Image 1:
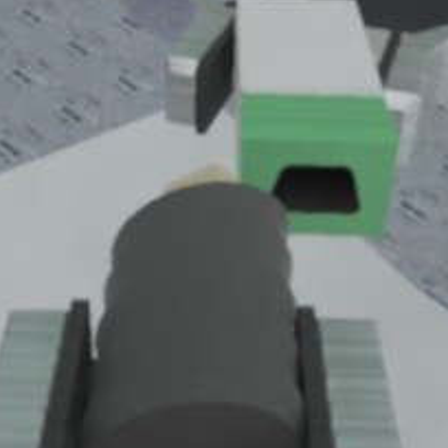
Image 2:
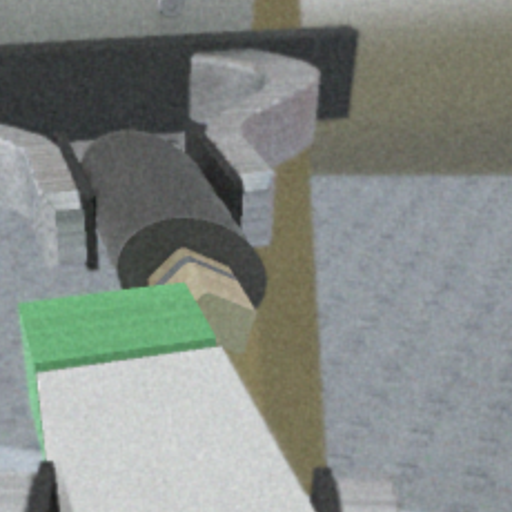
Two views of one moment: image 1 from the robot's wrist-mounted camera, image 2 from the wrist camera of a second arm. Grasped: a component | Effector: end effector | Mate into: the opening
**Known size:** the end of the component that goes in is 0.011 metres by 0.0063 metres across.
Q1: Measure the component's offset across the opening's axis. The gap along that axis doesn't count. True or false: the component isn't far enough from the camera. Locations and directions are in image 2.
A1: False

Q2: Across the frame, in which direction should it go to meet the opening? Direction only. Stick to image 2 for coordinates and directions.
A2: left

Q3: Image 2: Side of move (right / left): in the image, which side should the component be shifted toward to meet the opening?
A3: Left

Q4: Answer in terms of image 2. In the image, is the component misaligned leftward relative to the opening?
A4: No
